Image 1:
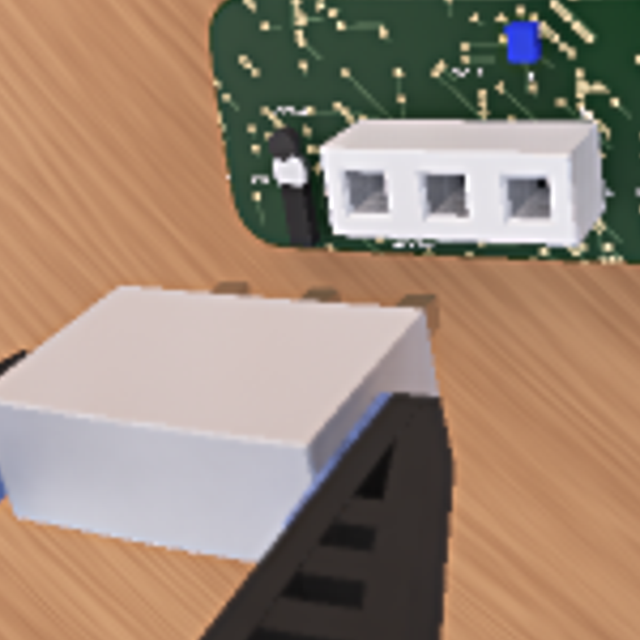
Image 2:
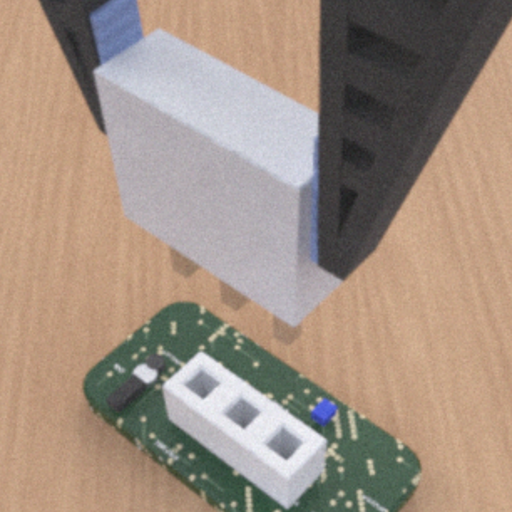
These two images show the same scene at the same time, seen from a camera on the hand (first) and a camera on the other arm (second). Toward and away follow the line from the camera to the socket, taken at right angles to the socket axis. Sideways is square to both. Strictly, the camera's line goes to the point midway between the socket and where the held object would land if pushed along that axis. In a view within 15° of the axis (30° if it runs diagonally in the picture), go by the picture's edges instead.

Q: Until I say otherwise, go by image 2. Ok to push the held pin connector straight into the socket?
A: Yes. It's lined up and straight, so guide it straight in.
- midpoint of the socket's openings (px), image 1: [444, 197]
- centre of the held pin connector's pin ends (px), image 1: [327, 303]
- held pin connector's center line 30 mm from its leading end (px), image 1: [193, 436]
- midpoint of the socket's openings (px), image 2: [242, 411]
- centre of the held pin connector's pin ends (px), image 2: [235, 300]
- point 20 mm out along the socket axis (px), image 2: [239, 354]
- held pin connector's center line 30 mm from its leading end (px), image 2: [227, 158]
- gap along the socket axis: 34.7 mm
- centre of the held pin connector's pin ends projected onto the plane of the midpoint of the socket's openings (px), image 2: [242, 409]
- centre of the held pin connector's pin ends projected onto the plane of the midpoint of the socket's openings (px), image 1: [440, 194]
